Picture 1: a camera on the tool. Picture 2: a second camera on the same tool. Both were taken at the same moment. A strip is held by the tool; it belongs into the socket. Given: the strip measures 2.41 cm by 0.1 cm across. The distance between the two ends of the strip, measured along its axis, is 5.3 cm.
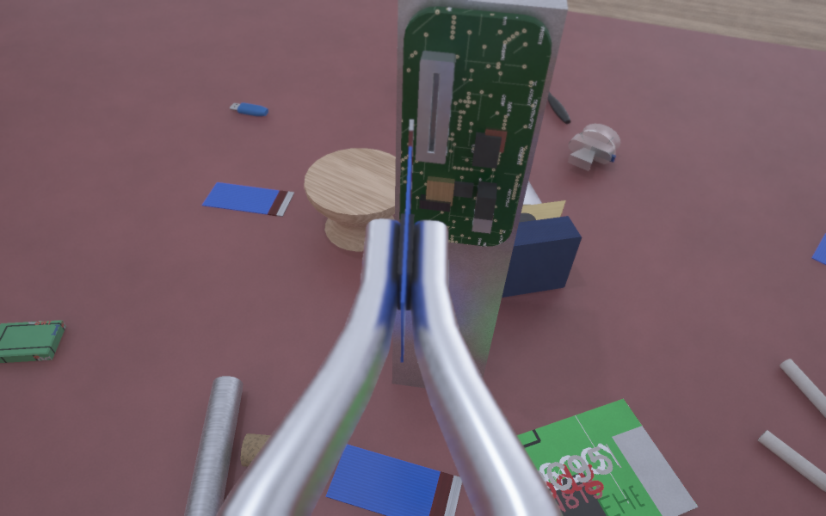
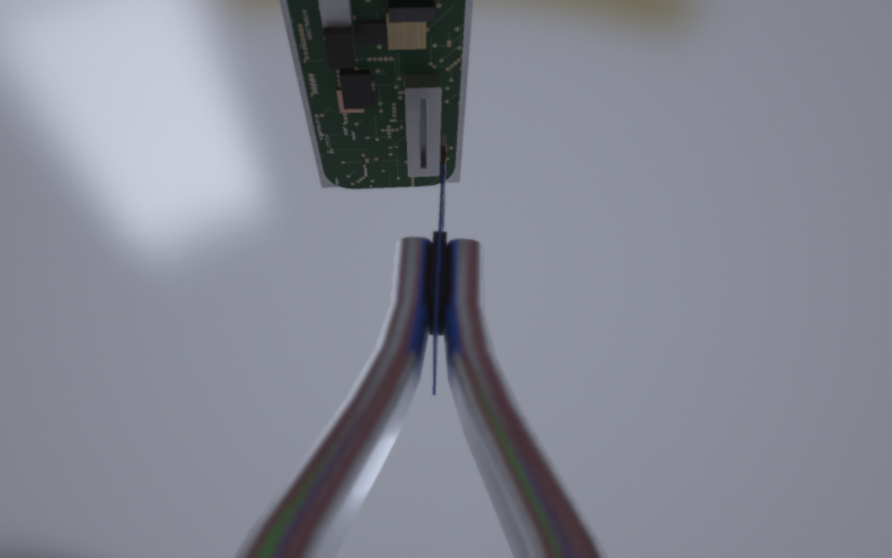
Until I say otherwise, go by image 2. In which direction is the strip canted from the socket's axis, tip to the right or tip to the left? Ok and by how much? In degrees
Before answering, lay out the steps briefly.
Tip at [443, 173]
50 mm back along its center line: [435, 350]
If it were straight, that would be at [462, 362]
The difference has a component of 25.6 px to the left
At about 5.06 px/mm, that's 25.6 / 5.06 = 5.1 mm
Its rear end leans asin(5.1 / 50) = 6° that way, so its tip points to the right
Final answer: 6 degrees right
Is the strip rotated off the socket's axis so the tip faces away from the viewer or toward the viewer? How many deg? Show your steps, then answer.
Tip at [443, 173]
50 mm back along its center line: [435, 350]
If it were straight, that would be at [462, 362]
The difference has a component of 12.2 px toward the viewer
At about 2.07 px/mm, that's 12.2 / 2.07 = 5.9 mm
Its rear end leans asin(5.9 / 50) = 7° that way, so its tip points away from the viewer
Final answer: 7 degrees away
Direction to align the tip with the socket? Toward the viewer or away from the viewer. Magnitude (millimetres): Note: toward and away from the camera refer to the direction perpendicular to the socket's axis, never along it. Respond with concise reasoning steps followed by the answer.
Image 2: tip at [443, 173], socket at [423, 136]
Image 1: tip at [410, 156], socket at [433, 115]
Let g be the gap along the axis, d the offset away from image 2's camera, and s the offset to the right in image 2
s ≈ 4.2 mm
In image 2 it looks 9.3 mm out along the axis: 0.71 g + 0.7 d - 0.01 s = 9.3
In image 1 it looks 11.5 mm out along the axis: 0.53 g - 0.84 d + 0.16 s = 11.5
Solving: g = 15.9 mm, d = -2.8 mm
Final answer: 2.8 mm away
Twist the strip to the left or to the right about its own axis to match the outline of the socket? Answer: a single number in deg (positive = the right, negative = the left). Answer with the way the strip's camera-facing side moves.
0
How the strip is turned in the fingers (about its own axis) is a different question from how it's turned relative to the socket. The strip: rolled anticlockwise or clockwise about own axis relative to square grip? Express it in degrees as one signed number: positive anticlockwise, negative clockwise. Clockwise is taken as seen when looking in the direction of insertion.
0
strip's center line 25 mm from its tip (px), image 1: [407, 228]
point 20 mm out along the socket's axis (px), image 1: [424, 157]
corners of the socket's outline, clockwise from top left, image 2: [420, 99], [426, 99], [426, 167], [420, 168]
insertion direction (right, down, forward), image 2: [-0.08, -0.85, 0.52]
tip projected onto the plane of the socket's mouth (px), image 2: [439, 126]
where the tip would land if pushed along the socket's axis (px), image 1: [418, 123]
